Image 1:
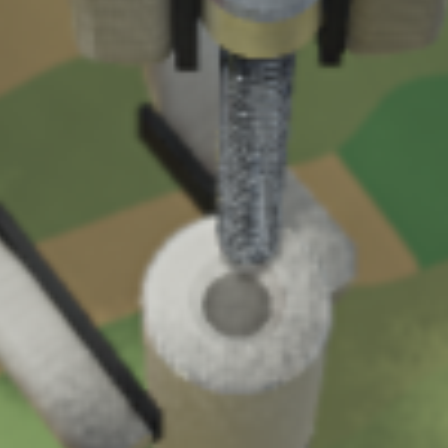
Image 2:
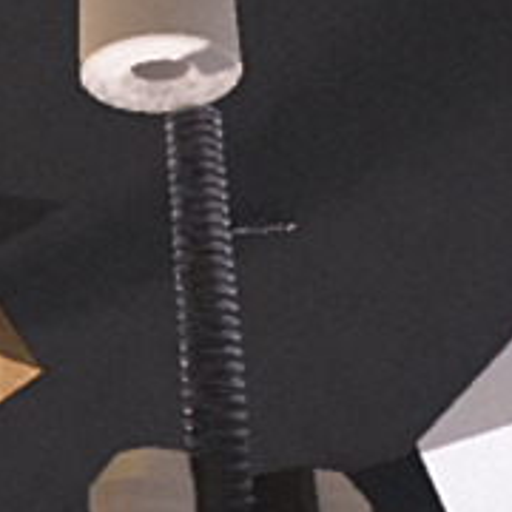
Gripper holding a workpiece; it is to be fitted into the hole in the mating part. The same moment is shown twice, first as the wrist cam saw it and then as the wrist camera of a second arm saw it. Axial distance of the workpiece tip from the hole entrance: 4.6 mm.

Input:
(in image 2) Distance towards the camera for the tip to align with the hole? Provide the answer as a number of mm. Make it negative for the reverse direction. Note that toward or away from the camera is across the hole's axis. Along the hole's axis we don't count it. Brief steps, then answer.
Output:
Image 2: tip at (193, 114), hole at (161, 78)
Image 1: tip at (247, 238), hole at (237, 299)
Let g be the gap along the axis, d the offset away from image 2's camera, and s the offset to the right in image 2
s ≈ 2.7 mm
In image 2 it looks 3.3 mm out along the axis: 0.89 g + 0.45 d - 0.01 s = 3.3
In image 1 it looks 4.7 mm out along the axis: 0.39 g - 0.63 d + 0.67 s = 4.7
Solving: g = 4.6 mm, d = -1.7 mm
=> -1.7
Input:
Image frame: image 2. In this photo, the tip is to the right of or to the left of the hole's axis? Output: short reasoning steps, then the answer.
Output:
Tip at (193, 114), hole at (161, 78)
Gap along the axis ≈ 4.6 mm
Pushed straight in, it lands at (189, 67)
Its miss has a component of 29.0 px to the right
Scale that way ≈ 10.87 px/mm
Offset = 29.0 / 10.87 = 2.7 mm
=> Right
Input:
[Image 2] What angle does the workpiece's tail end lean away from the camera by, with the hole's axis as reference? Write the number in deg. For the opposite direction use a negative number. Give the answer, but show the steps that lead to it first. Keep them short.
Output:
If it were straight, the workpiece would be seen about 65° from end-on
It's seen about 65° from end-on
Its tail end leans 65 - 65 = 0°
=> 0
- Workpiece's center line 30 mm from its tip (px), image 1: (258, 37)
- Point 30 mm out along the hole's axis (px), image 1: (247, 115)
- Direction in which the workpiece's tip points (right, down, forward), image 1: [0.01, 0.58, 0.82]
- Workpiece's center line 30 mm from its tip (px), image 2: (222, 500)
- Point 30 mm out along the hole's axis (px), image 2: (182, 436)
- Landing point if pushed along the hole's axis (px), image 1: (245, 262)
